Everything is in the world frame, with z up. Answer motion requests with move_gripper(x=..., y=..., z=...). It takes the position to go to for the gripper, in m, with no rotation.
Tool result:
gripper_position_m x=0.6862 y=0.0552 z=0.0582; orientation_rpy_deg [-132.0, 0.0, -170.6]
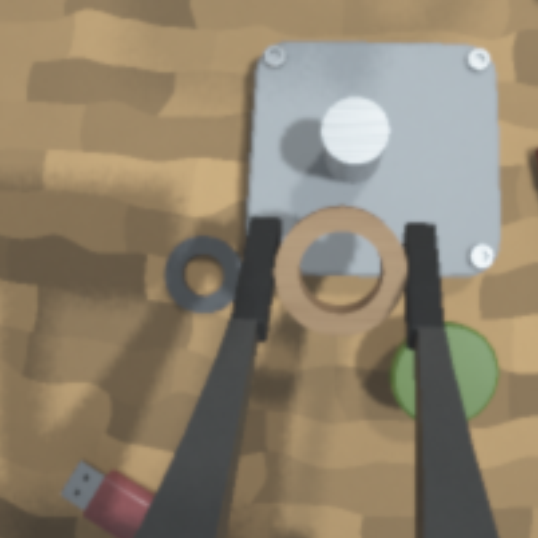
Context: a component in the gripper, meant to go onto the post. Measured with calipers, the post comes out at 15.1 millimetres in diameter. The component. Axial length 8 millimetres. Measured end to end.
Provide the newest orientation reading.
[-132.0, 0.0, -170.6]

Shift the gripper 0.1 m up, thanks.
move_gripper(x=0.6862, y=0.0552, z=0.1582)
